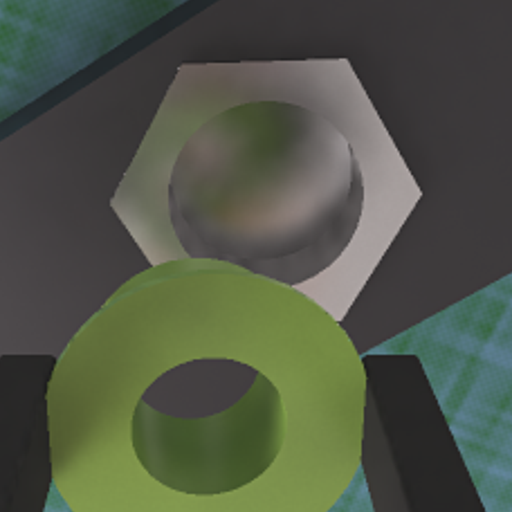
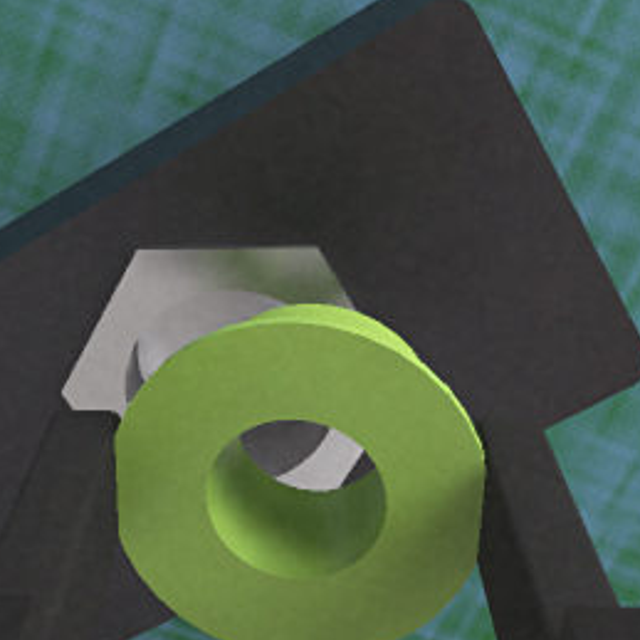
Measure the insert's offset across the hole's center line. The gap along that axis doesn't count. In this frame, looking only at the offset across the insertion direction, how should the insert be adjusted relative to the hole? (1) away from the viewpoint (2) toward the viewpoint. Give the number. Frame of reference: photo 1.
2

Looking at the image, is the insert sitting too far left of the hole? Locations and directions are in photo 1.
Yes

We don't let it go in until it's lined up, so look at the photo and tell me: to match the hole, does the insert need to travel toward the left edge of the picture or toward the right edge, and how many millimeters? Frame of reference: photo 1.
Toward the right edge, 16 mm

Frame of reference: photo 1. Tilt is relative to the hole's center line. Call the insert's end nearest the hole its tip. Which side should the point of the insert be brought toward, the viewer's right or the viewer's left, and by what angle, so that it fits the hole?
The viewer's right, 6°

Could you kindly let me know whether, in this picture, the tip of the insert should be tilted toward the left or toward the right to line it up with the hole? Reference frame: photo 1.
The tip should be tilted toward the right.
